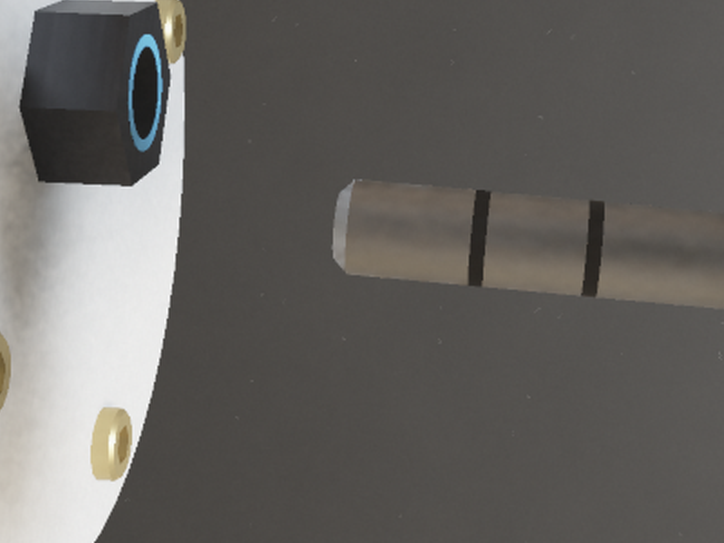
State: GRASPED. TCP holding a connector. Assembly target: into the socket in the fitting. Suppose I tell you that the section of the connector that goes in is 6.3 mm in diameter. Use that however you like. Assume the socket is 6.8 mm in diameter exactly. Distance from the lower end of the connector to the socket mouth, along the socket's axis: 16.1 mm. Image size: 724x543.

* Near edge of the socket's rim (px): [131, 90]
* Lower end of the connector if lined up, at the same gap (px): [364, 102]
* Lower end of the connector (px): [337, 225]
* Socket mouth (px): [145, 92]
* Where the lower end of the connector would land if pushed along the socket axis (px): [99, 213]
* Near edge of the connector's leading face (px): [333, 226]
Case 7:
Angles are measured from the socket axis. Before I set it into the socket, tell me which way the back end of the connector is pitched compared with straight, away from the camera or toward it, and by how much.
Away from the camera by 2.9°
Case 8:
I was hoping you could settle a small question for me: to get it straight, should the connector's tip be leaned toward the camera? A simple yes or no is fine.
No
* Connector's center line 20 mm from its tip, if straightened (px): [638, 240]
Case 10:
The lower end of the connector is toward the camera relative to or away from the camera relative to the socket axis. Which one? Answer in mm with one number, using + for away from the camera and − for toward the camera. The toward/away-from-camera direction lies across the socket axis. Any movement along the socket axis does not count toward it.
-9
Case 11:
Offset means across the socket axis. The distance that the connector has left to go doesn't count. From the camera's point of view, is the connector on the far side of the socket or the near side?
The near side
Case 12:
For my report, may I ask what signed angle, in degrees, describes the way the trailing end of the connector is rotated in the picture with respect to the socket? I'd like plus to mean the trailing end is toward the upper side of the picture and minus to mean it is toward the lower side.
-2.5°
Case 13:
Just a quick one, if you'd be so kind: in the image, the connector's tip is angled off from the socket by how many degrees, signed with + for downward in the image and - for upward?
-2.5°
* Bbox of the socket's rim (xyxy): [131, 45, 157, 139]
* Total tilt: 3.9°
